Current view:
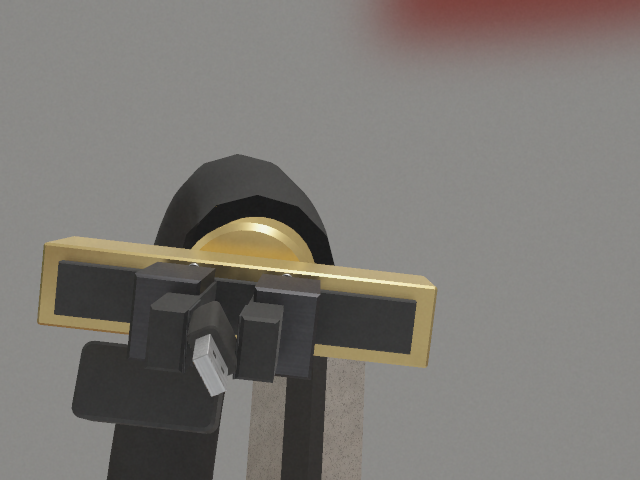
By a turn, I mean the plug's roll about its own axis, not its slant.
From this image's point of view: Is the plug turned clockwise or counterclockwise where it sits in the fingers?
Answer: Counterclockwise
